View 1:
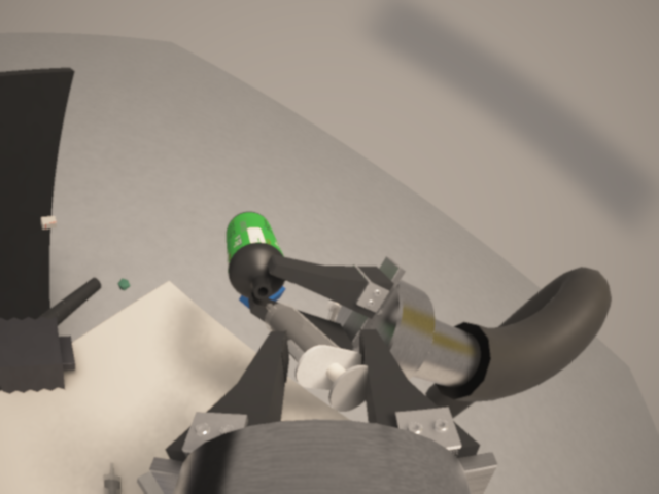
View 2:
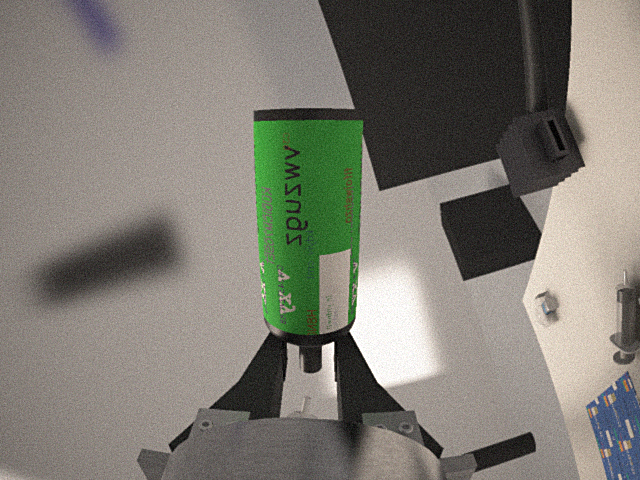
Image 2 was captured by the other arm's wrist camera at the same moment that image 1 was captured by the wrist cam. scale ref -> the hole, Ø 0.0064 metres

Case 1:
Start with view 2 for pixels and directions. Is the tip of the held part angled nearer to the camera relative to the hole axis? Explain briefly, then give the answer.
Tip at [307, 397]
10 mm back along its center line: [304, 413]
If it were straight, that would be at [307, 410]
The difference has a component of 2.8 px nearer to the camera
At about 1.3 px/mm, that's 2.8 / 1.3 = 2.2 mm
Its rear end leans asin(2.2 / 10) = 13° that way, so its tip points further from the camera
So: no
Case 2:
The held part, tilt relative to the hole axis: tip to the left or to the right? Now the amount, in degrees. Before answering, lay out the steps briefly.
Tip at [307, 397]
10 mm back along its center line: [304, 413]
If it were straight, that would be at [307, 410]
The difference has a component of 3.1 px to the left
At about 1.86 px/mm, that's 3.1 / 1.86 = 1.7 mm
Its rear end leans asin(1.7 / 10) = 10° that way, so its tip points to the right
So: 10° right
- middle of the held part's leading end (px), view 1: [269, 306]
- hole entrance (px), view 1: [262, 291]
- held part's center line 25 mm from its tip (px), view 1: [289, 326]
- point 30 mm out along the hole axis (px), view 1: [269, 316]
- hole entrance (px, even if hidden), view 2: [310, 366]
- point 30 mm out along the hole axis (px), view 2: [311, 408]
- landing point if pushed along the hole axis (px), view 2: [306, 366]
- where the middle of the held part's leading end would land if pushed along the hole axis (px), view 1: [264, 289]
